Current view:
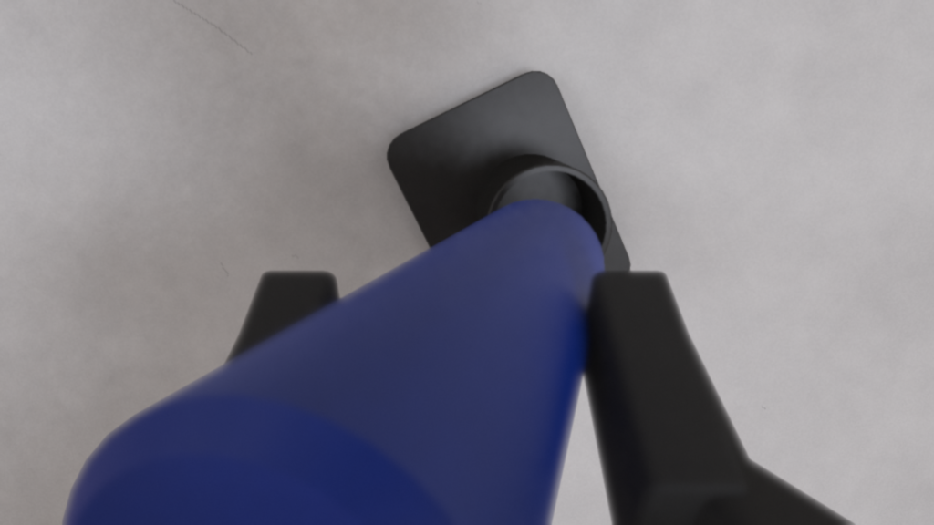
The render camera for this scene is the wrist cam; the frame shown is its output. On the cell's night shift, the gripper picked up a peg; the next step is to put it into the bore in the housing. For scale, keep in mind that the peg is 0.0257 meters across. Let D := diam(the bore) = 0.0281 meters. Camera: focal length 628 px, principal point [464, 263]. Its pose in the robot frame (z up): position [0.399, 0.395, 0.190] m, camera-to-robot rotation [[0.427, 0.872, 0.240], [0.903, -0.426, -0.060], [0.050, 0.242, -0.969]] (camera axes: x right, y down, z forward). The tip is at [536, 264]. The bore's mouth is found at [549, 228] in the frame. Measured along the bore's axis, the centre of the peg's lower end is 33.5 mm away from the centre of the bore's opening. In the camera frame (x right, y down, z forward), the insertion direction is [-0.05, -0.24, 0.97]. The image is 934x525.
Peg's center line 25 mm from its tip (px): [513, 296]
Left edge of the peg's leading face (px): [482, 261]
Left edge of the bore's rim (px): [493, 228]
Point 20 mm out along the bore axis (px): [566, 245]
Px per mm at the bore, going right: 4.0
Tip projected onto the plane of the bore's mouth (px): [514, 231]
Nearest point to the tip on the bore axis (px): [581, 260]
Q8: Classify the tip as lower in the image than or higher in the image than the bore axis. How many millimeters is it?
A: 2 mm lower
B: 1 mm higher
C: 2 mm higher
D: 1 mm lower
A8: D
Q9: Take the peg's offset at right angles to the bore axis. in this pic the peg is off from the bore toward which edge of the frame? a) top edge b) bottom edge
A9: b
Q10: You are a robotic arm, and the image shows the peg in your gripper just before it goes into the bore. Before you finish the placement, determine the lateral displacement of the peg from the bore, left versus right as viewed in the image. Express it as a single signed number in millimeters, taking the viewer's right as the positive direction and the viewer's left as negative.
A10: -9 mm
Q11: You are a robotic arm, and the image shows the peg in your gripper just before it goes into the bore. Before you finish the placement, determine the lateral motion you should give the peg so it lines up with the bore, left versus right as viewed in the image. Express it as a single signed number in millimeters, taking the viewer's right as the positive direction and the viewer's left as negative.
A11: +9 mm
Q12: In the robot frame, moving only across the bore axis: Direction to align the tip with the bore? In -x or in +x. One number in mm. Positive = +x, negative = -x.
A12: 3
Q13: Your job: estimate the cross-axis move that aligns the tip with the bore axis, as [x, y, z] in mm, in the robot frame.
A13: [3.1, 8.1, 0.0]
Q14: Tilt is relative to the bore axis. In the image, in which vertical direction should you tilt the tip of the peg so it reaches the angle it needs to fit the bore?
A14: Up
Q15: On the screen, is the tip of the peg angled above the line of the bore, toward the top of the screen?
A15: No
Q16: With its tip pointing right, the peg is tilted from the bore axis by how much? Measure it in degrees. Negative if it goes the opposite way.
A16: 18
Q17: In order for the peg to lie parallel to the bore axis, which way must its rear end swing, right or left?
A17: Right
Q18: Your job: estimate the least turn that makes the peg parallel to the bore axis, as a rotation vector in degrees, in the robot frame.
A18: [-15, 10, 0]
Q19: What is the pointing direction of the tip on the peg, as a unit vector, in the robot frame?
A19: [0.16, 0.26, -0.95]
